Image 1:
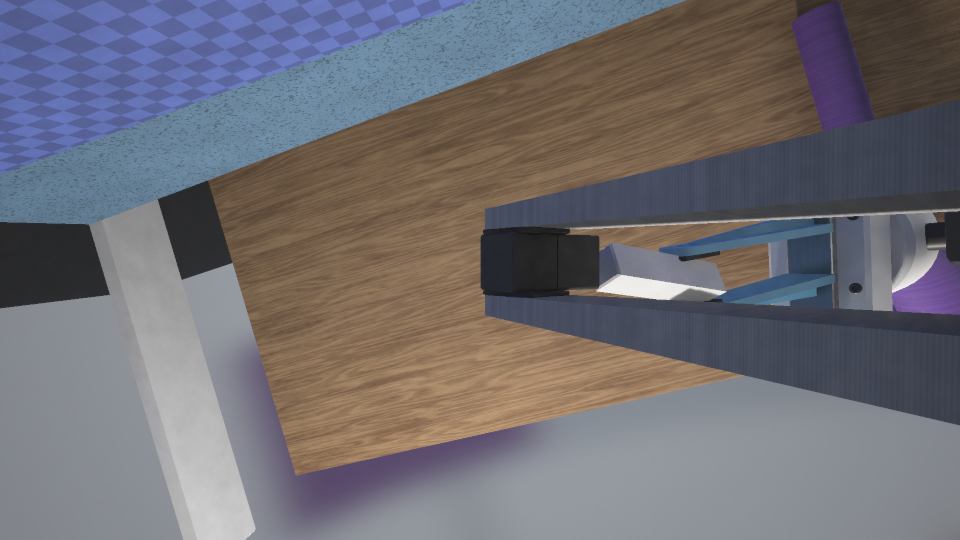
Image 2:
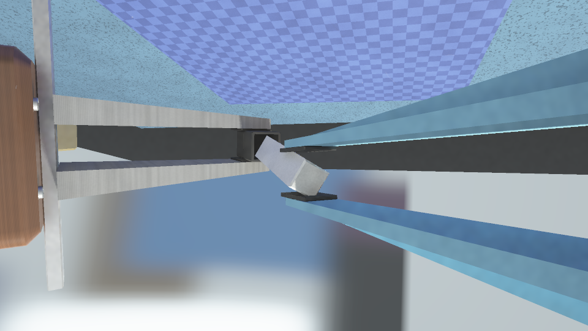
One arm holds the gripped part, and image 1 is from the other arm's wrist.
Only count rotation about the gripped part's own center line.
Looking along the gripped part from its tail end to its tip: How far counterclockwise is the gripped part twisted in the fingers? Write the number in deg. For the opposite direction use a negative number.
-29.0

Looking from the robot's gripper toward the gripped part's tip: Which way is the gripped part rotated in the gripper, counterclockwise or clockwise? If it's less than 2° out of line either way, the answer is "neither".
Clockwise

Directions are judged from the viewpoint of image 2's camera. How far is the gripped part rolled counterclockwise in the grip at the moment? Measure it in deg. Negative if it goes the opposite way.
-29.0
